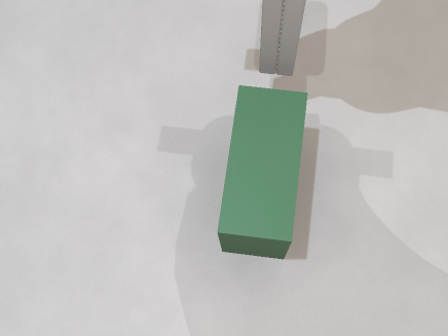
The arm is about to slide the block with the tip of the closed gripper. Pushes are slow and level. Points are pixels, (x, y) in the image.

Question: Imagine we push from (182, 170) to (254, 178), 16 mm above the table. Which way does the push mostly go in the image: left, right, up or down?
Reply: right

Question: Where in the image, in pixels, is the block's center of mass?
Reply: (262, 176)

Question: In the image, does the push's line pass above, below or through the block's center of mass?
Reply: Through it

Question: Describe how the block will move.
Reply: It slides along with almost no turn.
